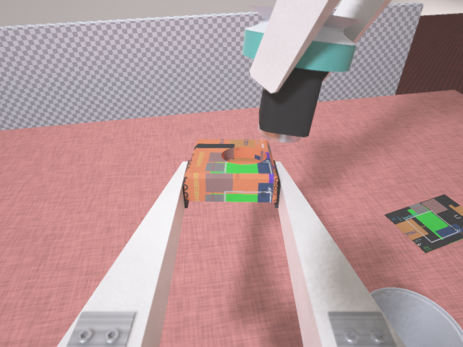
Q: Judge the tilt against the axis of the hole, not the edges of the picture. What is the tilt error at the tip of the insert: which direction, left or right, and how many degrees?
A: Left, 7°

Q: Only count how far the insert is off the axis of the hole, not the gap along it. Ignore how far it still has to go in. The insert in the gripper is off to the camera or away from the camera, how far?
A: Away from the camera, 6 mm.

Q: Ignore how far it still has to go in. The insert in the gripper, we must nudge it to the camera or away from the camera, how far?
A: To the camera, 6 mm.

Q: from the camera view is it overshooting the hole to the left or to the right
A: to the right
